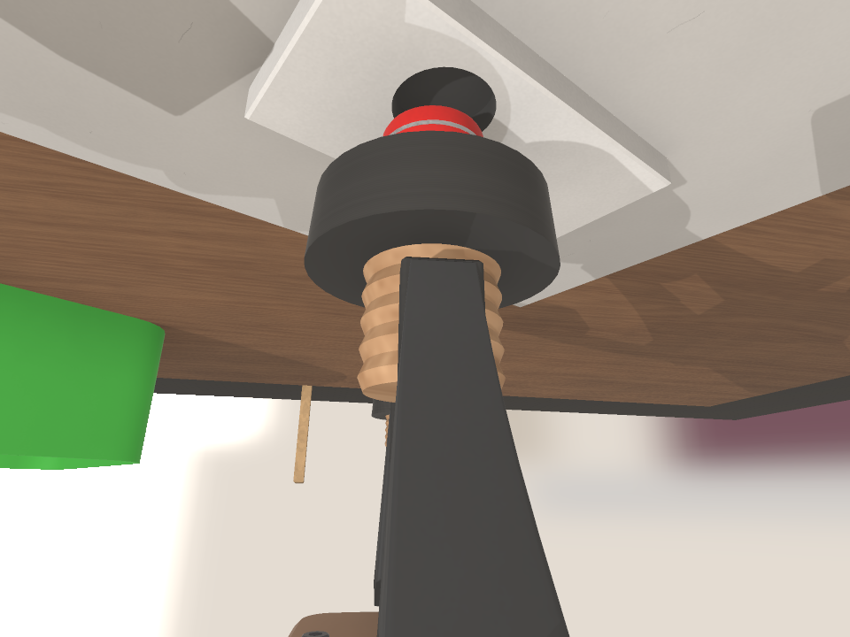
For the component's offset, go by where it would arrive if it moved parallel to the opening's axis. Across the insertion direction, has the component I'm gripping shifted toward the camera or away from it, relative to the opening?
It has shifted away from the camera.
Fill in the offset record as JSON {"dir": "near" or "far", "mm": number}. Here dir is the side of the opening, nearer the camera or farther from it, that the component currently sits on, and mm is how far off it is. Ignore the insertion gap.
{"dir": "far", "mm": 4.0}
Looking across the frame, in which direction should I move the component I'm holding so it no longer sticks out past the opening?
To the right.
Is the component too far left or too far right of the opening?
left
